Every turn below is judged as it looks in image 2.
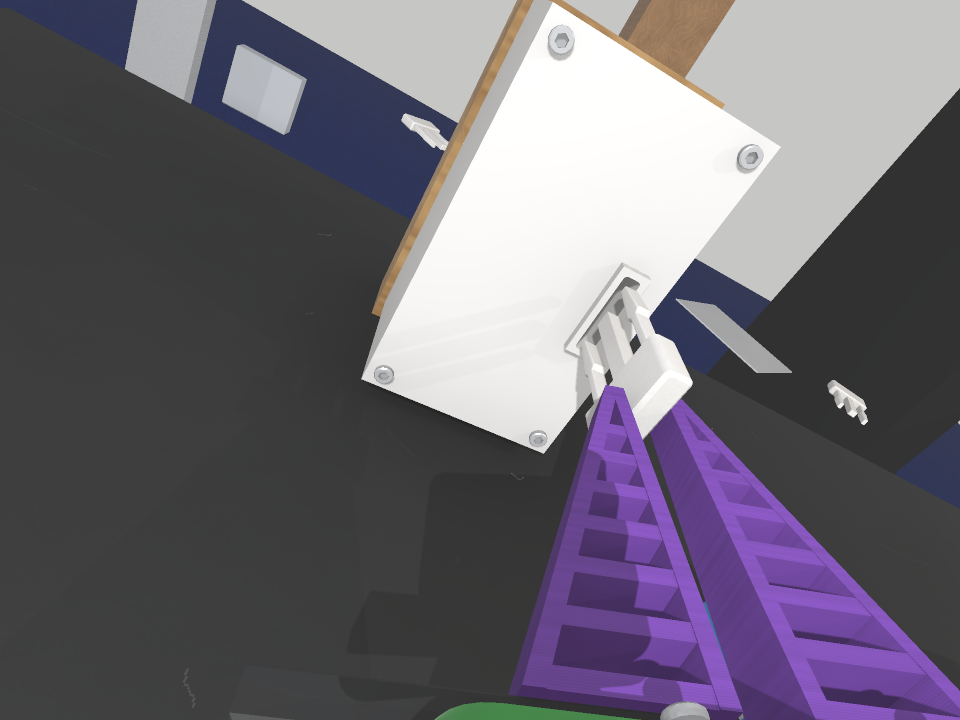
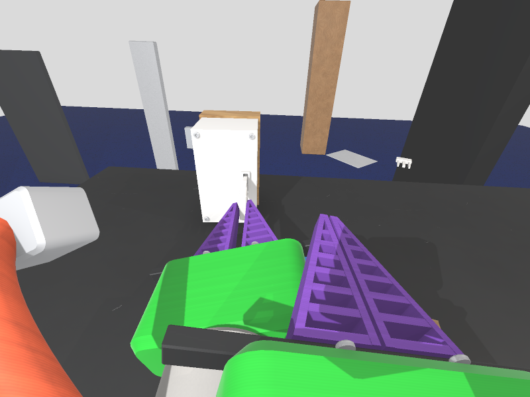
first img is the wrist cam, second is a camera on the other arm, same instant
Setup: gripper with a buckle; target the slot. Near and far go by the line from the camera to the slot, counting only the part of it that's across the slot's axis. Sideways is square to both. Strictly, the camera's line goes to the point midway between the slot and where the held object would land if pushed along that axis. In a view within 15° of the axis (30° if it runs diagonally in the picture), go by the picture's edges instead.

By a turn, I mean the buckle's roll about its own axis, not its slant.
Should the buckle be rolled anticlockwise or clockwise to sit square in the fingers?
anticlockwise
